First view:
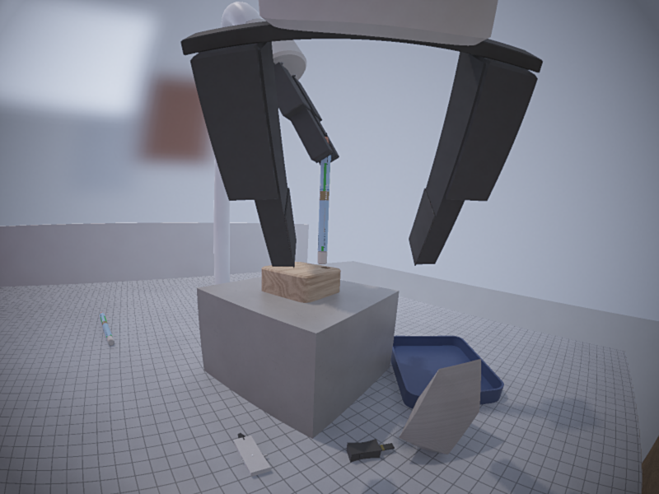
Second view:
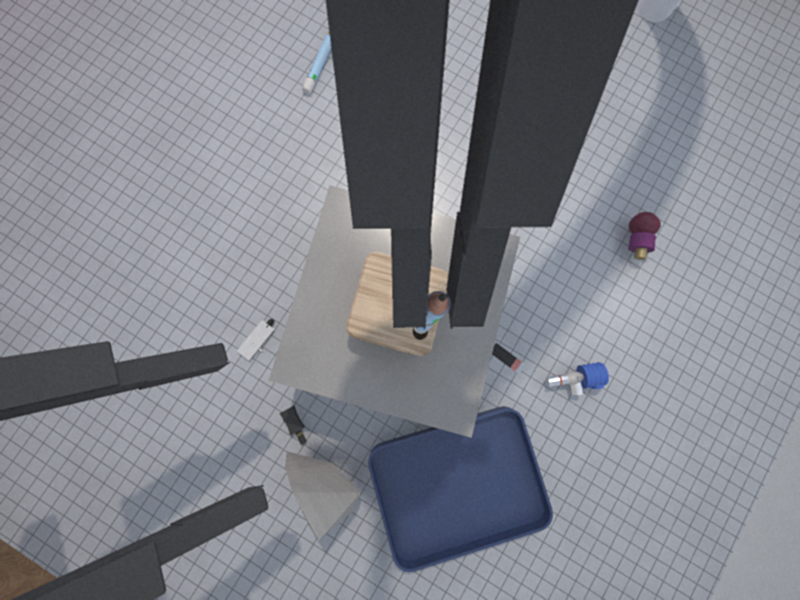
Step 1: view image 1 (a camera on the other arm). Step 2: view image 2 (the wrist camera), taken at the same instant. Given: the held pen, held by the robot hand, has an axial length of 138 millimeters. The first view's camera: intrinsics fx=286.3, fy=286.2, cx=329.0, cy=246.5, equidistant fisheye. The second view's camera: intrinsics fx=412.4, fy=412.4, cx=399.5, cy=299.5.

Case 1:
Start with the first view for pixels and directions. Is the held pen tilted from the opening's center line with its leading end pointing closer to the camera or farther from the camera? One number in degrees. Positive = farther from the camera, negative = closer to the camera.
0
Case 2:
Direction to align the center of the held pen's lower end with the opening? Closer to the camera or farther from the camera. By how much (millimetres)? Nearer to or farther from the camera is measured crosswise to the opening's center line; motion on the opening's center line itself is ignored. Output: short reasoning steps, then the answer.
Leading end at [322, 263], opening at [325, 267]
Gap along the axis ≈ 3.7 mm
Pushed straight in, it lands at [321, 267]
Its miss has a component of 0.3 px farther from the camera
Scale that way ≈ 0.17 px/mm
Offset = 0.3 / 0.17 = 1.8 mm
=> Closer, 1.8 mm
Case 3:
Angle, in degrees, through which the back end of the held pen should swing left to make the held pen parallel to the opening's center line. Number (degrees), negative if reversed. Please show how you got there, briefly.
Leading end at [322, 263]
50 mm back along its center line: [323, 215]
If it were straight, that would be at [324, 215]
The difference has a component of 0.7 px left
At about 0.97 px/mm, that's 0.7 / 0.97 = 0.7 mm
Its back end leans asin(0.7 / 50) = 1° that way, so its leading end points right
=> -1
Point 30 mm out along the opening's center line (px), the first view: [326, 238]
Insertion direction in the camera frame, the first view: [-0.05, 0.99, 0.10]
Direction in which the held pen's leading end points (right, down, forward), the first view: [-0.03, 0.99, 0.11]
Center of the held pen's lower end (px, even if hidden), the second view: [421, 326]
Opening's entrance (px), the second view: [420, 331]
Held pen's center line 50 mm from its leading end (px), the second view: [426, 319]
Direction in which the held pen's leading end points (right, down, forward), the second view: [-0.01, 0.14, 0.99]
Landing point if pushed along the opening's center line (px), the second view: [420, 326]
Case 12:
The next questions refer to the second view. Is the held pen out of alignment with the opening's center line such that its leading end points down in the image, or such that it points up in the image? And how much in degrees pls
Down, 1°
